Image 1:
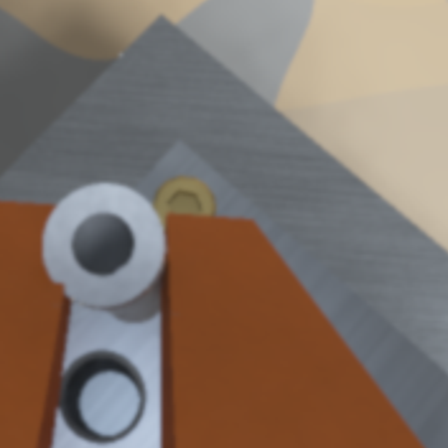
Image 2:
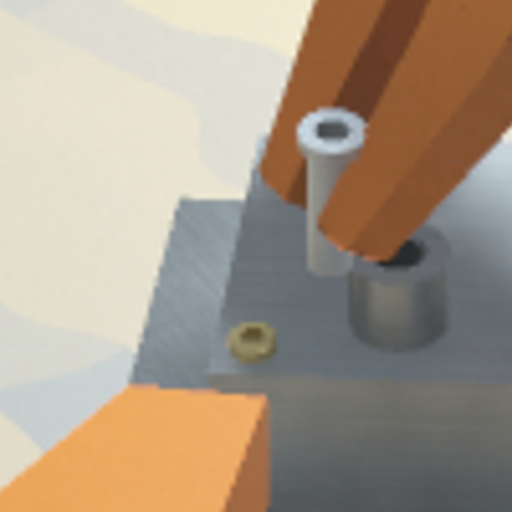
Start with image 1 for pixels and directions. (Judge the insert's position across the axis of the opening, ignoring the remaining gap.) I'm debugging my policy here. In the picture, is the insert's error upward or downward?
Upward
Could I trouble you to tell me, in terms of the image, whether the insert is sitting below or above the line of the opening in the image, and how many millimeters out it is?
Above, 9.1 mm
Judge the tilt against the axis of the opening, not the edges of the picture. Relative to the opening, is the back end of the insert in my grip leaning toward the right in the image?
No
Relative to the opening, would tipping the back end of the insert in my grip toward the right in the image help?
Yes
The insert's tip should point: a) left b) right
a
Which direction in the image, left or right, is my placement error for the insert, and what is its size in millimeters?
Right, 2.9 mm
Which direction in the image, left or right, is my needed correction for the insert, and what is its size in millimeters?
Left, 2.9 mm
